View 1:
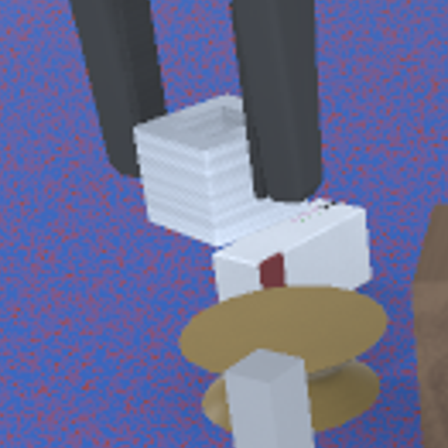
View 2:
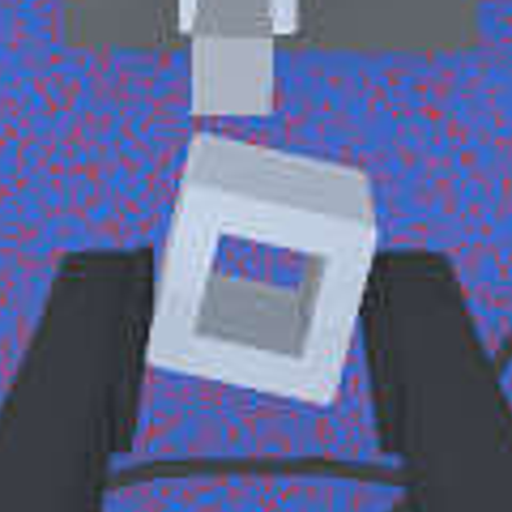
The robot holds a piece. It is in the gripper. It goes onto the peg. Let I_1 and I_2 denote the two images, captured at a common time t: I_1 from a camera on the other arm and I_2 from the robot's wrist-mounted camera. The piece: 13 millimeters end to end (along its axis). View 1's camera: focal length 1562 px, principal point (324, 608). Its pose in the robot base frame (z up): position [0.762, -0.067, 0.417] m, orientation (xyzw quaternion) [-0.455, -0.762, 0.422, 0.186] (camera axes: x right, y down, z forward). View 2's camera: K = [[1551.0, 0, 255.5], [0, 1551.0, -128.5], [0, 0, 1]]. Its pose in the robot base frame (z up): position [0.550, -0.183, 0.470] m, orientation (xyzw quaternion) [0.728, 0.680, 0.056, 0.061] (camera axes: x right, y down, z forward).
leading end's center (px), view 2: (260, 233)
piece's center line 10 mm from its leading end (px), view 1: (218, 141)
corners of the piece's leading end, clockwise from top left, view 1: (146, 221), (238, 185), (311, 210), (218, 249)
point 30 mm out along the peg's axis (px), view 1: (236, 163)

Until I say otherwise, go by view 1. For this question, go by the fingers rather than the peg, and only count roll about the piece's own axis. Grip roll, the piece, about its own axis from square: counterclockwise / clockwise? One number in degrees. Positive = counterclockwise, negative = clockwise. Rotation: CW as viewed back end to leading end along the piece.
-14

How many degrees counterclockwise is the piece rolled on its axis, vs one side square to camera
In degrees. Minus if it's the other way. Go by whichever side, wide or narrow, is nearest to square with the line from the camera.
35

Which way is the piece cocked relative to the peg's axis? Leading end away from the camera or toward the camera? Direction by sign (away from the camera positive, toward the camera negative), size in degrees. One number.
0
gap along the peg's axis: 25 mm
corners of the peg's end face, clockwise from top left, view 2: (191, 36), (272, 37), (271, 115), (190, 115)
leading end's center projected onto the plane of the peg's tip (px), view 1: (253, 388)
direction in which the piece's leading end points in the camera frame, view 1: [0.10, 0.81, 0.58]
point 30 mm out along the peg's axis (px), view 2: (225, 182)
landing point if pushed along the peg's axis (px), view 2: (260, 136)
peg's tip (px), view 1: (263, 365)
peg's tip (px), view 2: (231, 76)

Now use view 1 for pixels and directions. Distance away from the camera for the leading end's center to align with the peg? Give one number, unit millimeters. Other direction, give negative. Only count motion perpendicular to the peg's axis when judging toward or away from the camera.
7

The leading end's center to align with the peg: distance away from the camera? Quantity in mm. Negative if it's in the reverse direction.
7
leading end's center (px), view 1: (228, 215)
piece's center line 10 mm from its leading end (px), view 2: (260, 282)

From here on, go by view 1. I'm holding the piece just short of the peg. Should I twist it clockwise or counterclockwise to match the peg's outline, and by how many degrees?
Counterclockwise, 13 degrees.

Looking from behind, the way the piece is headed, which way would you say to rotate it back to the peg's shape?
Counterclockwise.

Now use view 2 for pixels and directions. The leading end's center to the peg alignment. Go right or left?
left

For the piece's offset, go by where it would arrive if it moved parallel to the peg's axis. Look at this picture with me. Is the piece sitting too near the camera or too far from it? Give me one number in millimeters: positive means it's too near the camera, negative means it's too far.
-6 mm

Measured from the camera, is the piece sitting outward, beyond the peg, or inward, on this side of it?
Outward
